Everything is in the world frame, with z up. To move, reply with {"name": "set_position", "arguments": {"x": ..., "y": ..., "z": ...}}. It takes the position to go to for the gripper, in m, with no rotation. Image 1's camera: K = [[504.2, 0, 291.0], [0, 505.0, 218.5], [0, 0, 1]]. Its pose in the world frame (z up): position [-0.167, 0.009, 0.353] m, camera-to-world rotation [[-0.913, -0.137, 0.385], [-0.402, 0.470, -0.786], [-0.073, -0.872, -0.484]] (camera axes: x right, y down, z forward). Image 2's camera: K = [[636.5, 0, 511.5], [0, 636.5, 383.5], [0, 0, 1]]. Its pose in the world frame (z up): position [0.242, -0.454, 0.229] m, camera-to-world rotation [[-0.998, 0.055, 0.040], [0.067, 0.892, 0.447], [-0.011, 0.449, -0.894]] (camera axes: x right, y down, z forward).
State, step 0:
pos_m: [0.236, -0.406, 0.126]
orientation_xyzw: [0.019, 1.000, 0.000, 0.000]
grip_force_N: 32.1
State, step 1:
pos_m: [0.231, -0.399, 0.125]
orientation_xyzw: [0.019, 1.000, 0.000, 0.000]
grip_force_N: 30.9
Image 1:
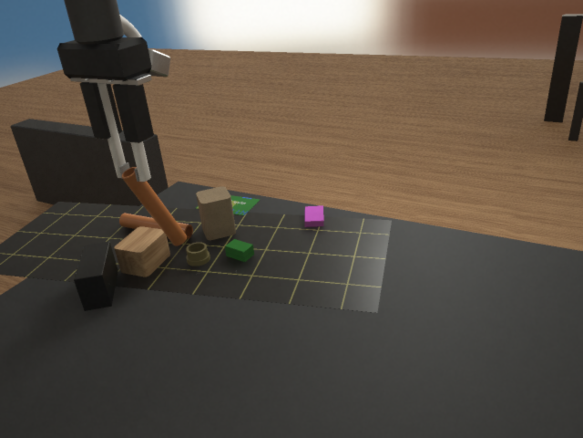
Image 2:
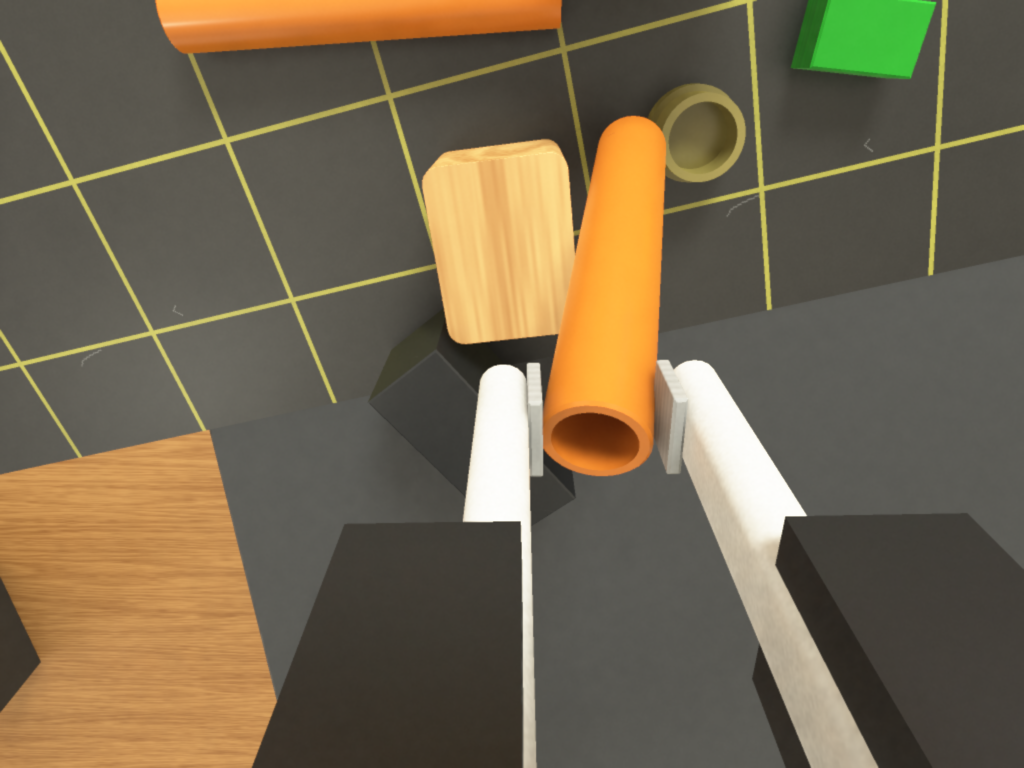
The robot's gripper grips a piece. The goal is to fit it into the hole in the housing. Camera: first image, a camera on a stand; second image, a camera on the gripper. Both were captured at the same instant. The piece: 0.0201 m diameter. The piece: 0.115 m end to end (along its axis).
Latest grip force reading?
30.9 N
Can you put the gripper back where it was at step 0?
{"name": "set_position", "arguments": {"x": 0.236, "y": -0.406, "z": 0.126}}
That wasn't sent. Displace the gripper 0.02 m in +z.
{"name": "set_position", "arguments": {"x": 0.231, "y": -0.399, "z": 0.145}}
